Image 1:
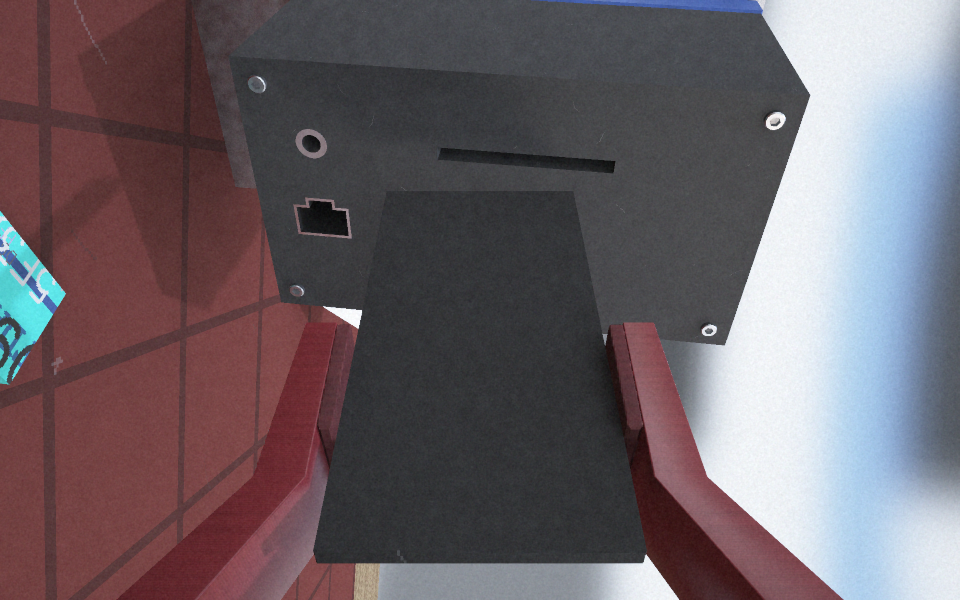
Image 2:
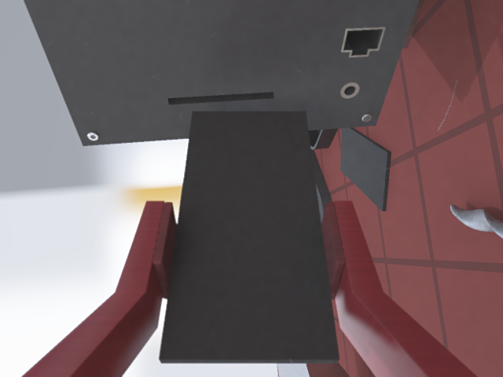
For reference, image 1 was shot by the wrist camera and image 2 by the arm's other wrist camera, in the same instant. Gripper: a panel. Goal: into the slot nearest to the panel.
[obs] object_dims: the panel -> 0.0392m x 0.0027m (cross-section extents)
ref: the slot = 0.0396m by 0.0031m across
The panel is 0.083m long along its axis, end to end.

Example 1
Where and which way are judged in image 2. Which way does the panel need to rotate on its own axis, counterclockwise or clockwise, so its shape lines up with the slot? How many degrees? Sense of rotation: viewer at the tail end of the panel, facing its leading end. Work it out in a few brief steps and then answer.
Across its leading end, its midline runs from (192,113) to (305,113)
Matched to the slot, that would run from (192,112) to (305,114)
So it's rolled about 1° counterclockwise
=> clockwise, 1 degree
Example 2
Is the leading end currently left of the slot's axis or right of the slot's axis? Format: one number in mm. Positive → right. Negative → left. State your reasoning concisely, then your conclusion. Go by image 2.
Leading end at (249,113), slot at (222,98)
Gap along the axis ≈ 12.7 mm
Pushed straight in, it lands at (244,91)
Its miss has a component of 23.5 px right
Scale that way ≈ 2.71 px/mm
Offset = 23.5 / 2.71 = 8.7 mm
=> 8.7
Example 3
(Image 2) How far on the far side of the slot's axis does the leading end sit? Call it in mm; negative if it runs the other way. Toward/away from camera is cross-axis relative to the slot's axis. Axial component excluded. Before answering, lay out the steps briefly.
Image 2: leading end at (249,113), slot at (222,98)
Image 1: leading end at (480,196), slot at (524,160)
Let g be the gap along the axis, d the offset away from image 2's camera, and s the offset to the right in image 2
s ≈ 8.7 mm
In image 2 it looks 6.3 mm out along the axis: 0.61 g + 0.79 d - 0.04 s = 6.3
In image 1 it looks 8.7 mm out along the axis: 0.47 g - 0.86 d + 0.17 s = 8.7
Solving: g = 12.7 mm, d = -1.4 mm
=> -1.4
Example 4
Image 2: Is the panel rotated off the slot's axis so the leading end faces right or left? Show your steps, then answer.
Leading end at (249,113)
50 mm back along its center line: (249,235)
If it were straight, that would be at (271,233)
The difference has a component of 22.6 px left
At about 3.7 px/mm, that's 22.6 / 3.7 = 6.1 mm
Its tail end leans asin(6.1 / 50) = 7° that way, so its leading end points right
=> right
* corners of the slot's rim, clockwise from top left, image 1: (436,147), (615,161), (613,173), (437,159)
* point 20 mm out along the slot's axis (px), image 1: (517,208)
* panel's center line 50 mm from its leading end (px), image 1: (480,363)
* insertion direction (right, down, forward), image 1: [0.12, -0.63, 0.76]
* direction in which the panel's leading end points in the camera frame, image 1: [0.00, -0.64, 0.77]
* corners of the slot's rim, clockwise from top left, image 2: (167,98), (275,91), (274,98), (168,104)
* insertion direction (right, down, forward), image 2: [-0.12, -0.76, 0.64]
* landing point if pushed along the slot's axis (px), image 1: (486,167)
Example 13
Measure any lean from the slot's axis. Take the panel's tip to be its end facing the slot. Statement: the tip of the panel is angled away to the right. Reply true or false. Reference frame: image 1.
false
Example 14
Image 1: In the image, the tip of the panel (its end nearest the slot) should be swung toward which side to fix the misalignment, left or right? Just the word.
right
